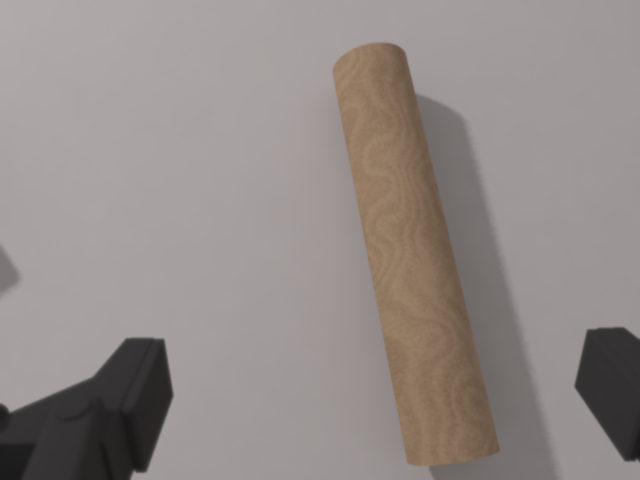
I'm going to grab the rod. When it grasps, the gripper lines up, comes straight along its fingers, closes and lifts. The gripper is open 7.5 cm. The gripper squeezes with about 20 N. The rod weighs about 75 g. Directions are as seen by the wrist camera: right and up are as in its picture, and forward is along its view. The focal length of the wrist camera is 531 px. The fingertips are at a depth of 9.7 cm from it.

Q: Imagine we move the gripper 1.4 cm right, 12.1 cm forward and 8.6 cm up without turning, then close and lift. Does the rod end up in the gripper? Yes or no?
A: Yes

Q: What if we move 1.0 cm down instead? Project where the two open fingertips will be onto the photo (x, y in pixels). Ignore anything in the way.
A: (169, 421) and (579, 412)

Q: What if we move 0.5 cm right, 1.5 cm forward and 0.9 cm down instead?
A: (212, 392) and (566, 384)

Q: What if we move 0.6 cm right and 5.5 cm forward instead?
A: (246, 320) and (507, 315)

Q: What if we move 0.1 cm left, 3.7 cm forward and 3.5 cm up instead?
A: (207, 193) and (502, 187)

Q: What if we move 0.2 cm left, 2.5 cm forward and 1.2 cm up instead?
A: (193, 288) and (519, 281)

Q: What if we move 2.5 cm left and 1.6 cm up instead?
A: (34, 277) and (444, 268)
